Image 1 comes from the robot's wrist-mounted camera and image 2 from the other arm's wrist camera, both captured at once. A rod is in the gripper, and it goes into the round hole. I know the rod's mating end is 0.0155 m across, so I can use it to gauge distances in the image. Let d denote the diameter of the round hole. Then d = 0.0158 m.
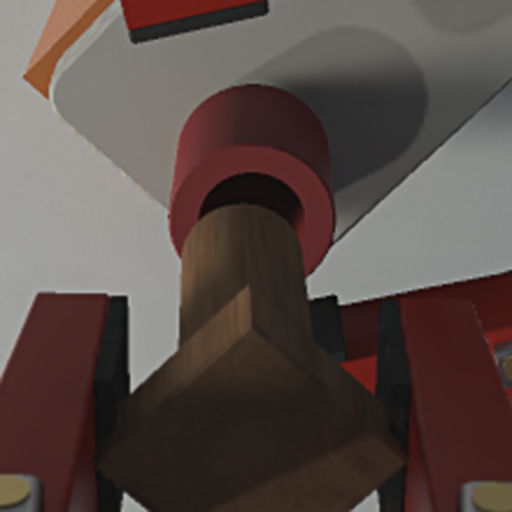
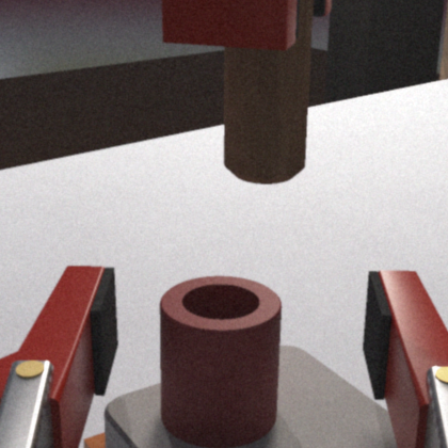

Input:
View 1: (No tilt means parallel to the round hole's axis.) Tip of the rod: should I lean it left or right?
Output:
Right.

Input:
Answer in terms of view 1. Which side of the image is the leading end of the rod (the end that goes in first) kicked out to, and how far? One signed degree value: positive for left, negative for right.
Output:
2°

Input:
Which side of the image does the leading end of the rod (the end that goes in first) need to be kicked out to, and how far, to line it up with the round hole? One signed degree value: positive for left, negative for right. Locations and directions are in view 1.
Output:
-2°

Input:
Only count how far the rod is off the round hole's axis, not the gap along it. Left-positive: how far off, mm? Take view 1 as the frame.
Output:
1 mm

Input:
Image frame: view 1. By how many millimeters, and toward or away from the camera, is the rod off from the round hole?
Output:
8 mm toward the camera.
